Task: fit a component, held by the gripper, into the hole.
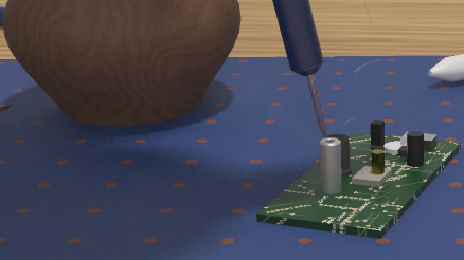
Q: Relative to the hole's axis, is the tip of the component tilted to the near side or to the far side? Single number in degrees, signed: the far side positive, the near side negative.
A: +3

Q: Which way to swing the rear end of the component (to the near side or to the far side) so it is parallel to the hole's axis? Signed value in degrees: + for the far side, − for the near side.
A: +3

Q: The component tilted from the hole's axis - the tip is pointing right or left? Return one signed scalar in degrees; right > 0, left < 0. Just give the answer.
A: +12

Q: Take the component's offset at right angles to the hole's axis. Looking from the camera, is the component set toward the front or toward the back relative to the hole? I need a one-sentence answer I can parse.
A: It is set toward the front.

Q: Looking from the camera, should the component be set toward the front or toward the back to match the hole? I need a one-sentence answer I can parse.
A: It should be set toward the back.

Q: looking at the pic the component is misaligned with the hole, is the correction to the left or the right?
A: to the right

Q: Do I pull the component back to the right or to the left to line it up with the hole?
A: right
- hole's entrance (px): (329, 140)
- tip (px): (325, 137)
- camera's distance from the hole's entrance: 28.3 cm
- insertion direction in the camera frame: [0.02, 0.92, 0.38]
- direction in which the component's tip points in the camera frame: [0.23, 0.88, 0.43]
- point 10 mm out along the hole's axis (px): (328, 102)
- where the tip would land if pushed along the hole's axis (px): (325, 143)
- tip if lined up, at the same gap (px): (329, 135)
